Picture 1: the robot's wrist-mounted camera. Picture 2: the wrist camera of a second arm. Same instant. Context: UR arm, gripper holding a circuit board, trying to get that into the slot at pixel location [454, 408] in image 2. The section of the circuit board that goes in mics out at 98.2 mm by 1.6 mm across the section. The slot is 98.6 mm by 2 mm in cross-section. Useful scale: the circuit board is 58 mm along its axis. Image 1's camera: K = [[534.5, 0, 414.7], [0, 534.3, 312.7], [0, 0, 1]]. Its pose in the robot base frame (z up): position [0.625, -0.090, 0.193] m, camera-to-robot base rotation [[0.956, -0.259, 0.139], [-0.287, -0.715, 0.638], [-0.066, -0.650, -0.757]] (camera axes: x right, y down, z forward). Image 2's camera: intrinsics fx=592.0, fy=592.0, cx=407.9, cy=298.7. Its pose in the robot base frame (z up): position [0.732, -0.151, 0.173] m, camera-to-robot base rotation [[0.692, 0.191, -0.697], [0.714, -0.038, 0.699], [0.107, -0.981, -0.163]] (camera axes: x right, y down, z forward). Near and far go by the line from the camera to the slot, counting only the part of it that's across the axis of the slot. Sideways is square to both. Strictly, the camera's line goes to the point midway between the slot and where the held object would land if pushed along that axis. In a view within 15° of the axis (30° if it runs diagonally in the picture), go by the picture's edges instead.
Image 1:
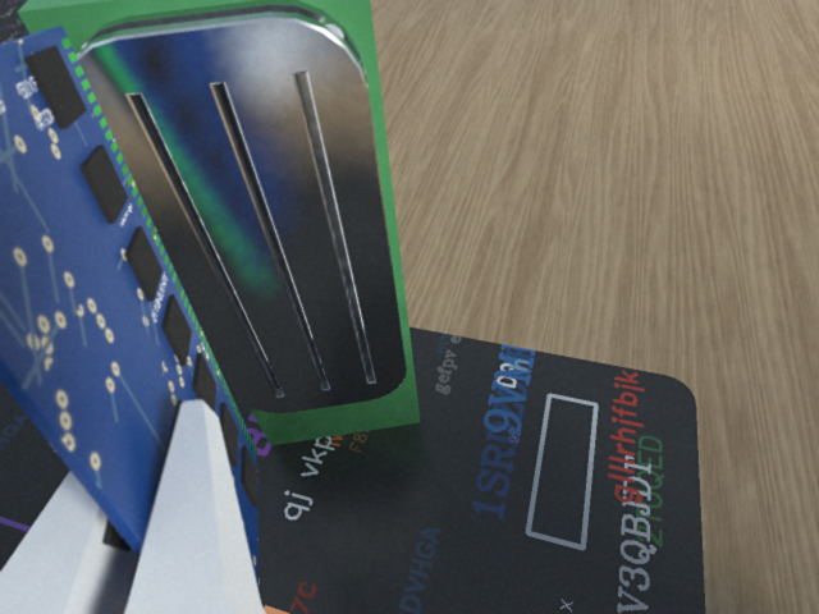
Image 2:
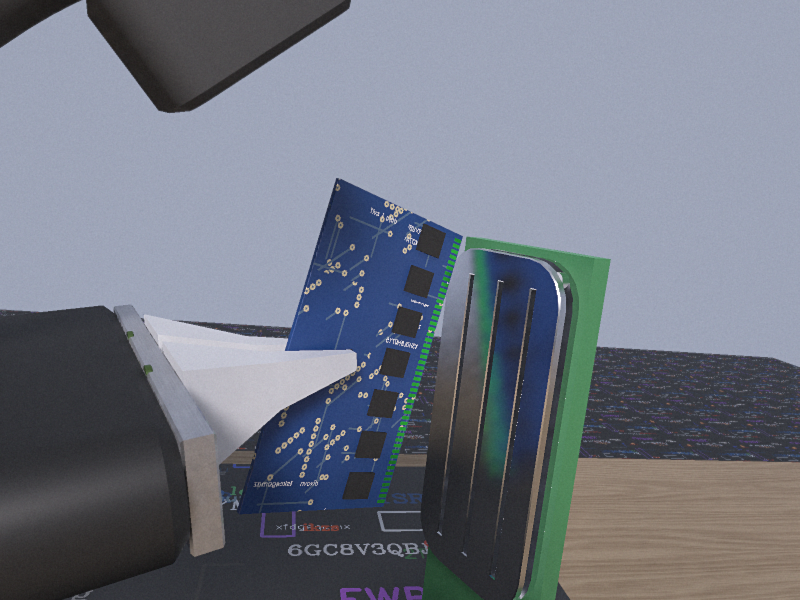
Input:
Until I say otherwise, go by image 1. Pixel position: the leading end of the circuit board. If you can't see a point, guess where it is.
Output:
[180, 293]
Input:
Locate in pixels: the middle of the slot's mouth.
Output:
[228, 289]
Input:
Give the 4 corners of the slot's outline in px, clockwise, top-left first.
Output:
[134, 108], [145, 106], [281, 392], [275, 393]
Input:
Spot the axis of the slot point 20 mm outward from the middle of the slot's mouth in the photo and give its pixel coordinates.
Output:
[219, 354]
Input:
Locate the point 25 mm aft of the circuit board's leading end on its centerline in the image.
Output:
[165, 368]
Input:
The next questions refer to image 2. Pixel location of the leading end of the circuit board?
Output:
[422, 370]
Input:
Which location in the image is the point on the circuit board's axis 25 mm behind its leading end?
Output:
[370, 360]
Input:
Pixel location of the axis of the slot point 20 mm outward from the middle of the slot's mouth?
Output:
[410, 415]
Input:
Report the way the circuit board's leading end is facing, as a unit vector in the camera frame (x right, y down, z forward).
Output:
[0.67, 0.21, 0.71]
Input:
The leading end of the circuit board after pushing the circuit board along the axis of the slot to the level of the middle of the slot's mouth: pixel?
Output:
[453, 367]
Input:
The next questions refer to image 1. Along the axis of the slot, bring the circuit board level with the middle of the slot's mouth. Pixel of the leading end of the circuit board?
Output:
[190, 246]
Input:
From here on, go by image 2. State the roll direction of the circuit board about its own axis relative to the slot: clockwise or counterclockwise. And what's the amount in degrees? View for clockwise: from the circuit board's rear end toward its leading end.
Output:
1.1° counterclockwise
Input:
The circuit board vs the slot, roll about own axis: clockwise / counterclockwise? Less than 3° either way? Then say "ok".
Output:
ok
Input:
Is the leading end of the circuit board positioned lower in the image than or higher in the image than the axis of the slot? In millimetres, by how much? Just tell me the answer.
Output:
14.8 mm higher
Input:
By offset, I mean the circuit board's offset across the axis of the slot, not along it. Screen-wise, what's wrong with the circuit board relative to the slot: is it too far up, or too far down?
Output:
It's too far up on the screen.
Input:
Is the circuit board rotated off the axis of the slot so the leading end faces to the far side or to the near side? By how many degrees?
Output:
13.1° to the far side
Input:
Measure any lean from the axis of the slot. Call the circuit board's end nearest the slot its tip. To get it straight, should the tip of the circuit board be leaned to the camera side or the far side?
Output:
Lean it 13.1° to the camera side.
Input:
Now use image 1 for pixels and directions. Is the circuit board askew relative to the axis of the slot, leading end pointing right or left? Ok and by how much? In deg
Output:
0.9° left
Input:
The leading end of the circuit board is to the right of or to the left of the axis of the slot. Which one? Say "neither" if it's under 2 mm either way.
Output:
left
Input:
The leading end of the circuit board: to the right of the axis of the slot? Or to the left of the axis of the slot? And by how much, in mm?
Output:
9.5 mm left
